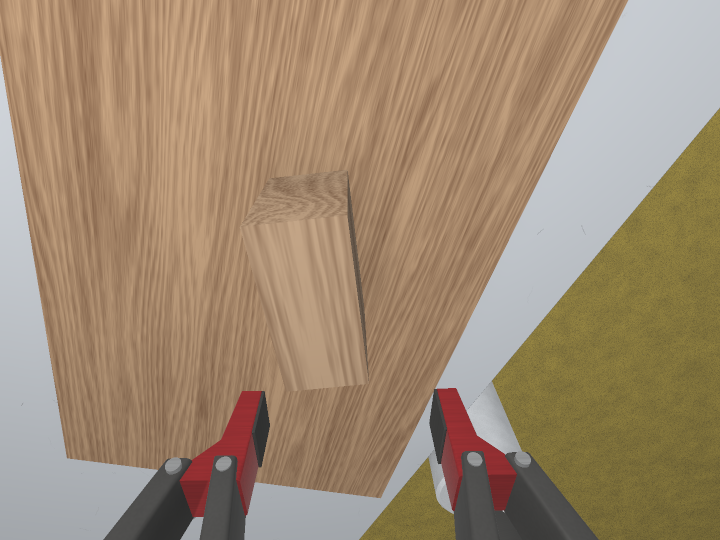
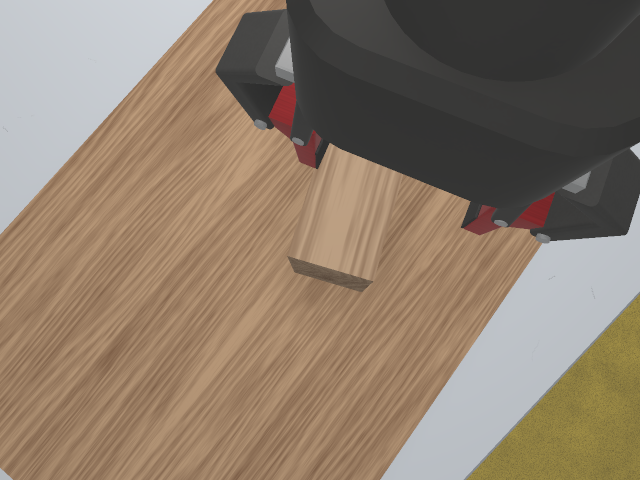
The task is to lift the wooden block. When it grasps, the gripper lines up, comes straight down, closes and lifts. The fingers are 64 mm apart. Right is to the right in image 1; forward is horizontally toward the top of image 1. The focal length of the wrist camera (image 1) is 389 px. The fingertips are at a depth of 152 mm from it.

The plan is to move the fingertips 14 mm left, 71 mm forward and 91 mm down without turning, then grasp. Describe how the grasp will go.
A finger catches its edge, and pushes it aside.

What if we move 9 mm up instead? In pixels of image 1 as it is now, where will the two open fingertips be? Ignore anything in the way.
(263, 427) and (435, 424)

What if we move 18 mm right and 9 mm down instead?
(315, 389) and (470, 387)

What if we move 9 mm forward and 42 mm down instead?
(281, 324) and (416, 322)

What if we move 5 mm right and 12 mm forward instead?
(278, 385) and (448, 383)

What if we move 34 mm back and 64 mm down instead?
(294, 360) and (405, 358)

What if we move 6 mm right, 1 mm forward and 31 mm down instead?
(292, 351) and (432, 350)

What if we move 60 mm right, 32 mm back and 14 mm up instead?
(420, 489) and (577, 486)

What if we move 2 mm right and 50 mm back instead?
(284, 484) and (425, 482)
